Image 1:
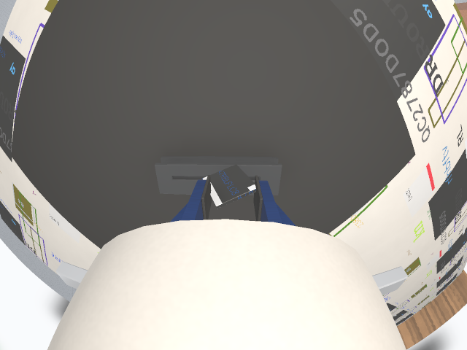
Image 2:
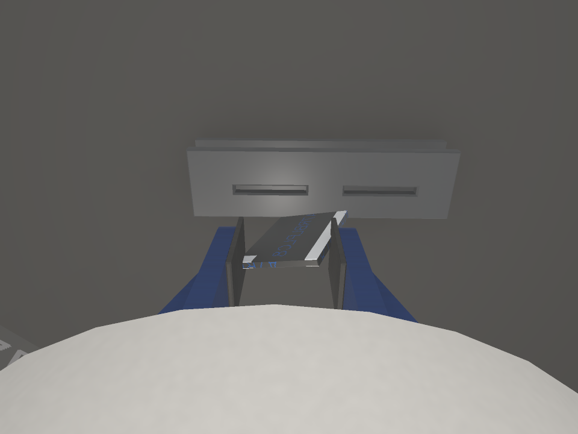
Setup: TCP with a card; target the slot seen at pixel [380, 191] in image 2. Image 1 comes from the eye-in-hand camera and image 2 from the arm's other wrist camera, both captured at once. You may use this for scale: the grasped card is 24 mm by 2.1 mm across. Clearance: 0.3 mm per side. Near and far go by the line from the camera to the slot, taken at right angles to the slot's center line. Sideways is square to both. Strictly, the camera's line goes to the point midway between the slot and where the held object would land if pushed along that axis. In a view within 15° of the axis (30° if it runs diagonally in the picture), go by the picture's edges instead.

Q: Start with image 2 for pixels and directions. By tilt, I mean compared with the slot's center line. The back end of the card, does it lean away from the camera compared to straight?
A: No

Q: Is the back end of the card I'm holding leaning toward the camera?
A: Yes.

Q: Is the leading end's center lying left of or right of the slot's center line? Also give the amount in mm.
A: Left, 24 mm

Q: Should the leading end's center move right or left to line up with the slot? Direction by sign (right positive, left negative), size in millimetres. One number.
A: +24

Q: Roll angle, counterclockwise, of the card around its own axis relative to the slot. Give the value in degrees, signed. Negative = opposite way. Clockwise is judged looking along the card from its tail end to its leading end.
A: +16

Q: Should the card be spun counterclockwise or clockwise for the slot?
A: Clockwise

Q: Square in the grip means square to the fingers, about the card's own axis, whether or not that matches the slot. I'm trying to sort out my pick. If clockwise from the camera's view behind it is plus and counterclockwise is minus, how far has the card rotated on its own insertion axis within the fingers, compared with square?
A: -16°

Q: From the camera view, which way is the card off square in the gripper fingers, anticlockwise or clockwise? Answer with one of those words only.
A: anticlockwise

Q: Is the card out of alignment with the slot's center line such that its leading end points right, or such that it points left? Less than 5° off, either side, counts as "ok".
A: Right

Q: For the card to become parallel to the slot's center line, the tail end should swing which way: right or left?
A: Right

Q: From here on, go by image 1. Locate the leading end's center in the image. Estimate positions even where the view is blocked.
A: (219, 172)

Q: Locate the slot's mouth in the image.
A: (188, 178)

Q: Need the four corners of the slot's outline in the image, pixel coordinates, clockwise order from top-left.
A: (171, 176), (205, 176), (205, 180), (172, 179)

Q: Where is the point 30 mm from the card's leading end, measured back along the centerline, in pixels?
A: (236, 196)

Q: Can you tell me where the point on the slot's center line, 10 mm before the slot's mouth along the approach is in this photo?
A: (185, 185)

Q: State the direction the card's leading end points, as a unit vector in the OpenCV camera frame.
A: [-0.35, -0.42, 0.84]

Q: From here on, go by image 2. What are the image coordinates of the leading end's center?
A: (313, 216)

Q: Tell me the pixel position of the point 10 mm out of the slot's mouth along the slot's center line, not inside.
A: (387, 202)

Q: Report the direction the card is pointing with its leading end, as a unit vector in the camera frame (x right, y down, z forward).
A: [0.37, -0.39, 0.84]

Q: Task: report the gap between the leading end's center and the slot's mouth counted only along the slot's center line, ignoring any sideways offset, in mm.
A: 5 mm

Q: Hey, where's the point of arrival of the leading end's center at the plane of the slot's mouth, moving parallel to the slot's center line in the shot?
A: (312, 210)

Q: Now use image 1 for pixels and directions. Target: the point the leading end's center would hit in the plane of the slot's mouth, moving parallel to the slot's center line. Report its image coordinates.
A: (220, 169)
